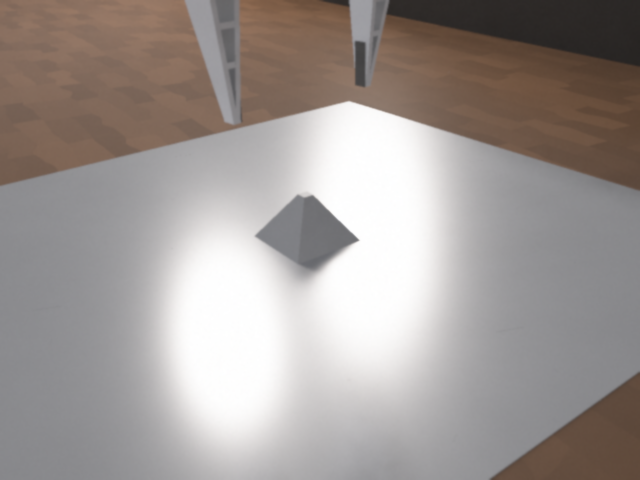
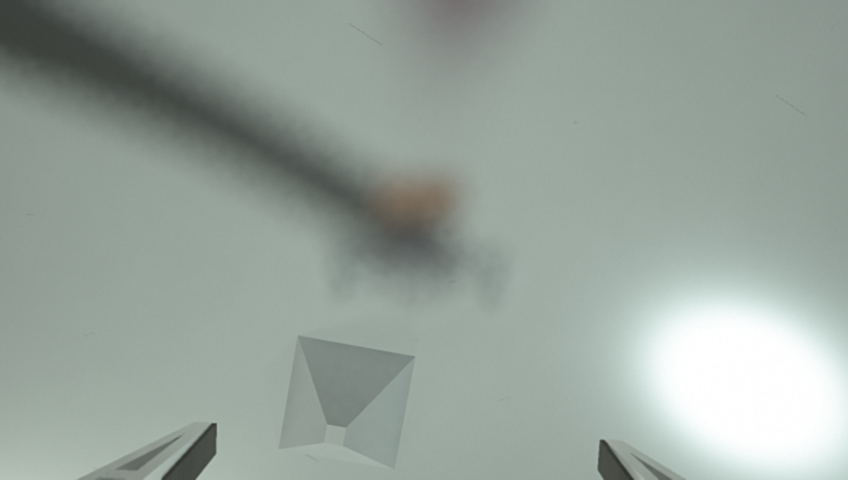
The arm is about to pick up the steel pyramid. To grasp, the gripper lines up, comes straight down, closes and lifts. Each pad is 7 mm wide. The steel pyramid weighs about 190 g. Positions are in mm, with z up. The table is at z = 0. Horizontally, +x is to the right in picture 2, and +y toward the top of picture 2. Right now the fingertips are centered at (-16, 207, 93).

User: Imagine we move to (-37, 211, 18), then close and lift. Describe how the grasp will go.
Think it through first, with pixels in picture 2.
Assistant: Open fingertips: (235, 331) and (467, 341)
Their height above the table: 18 mm
Way in: clear.
Between the pads: nothing. They close 16 mm to the side of it.
Answer: The fingers miss it, and close on air.

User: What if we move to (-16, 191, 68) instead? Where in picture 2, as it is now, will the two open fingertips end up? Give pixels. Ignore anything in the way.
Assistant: (255, 451) and (565, 464)

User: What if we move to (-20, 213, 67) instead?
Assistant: (236, 371) and (547, 385)

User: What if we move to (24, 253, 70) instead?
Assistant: (402, 215) and (726, 230)

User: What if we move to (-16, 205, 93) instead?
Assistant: (216, 447) and (596, 463)
